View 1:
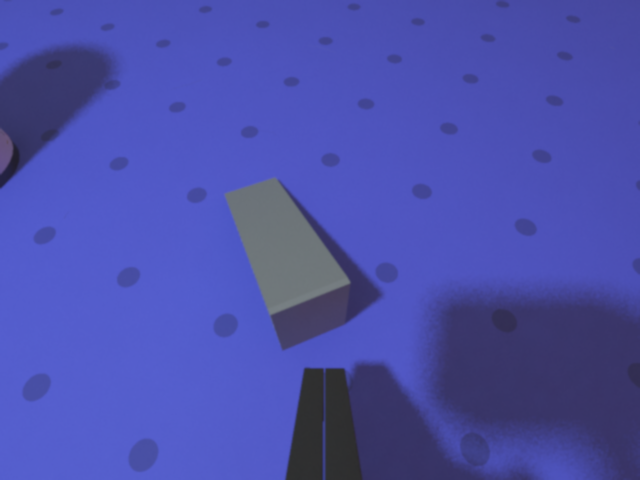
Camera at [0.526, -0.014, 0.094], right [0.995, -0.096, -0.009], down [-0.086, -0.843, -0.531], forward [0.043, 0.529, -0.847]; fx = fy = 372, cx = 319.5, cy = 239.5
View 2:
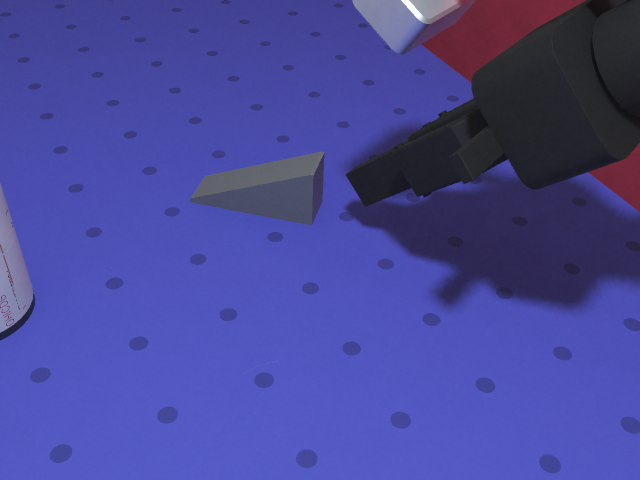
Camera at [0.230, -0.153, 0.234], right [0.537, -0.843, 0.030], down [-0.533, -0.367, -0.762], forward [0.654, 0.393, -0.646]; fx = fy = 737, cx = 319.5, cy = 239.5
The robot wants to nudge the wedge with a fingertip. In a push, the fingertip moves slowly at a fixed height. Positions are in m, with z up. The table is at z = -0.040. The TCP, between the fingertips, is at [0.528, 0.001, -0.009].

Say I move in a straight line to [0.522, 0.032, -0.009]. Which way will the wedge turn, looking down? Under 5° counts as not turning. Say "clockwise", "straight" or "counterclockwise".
straight

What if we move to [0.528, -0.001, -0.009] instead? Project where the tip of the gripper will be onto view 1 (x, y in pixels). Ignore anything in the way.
[324, 413]

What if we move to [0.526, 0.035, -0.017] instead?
[308, 296]
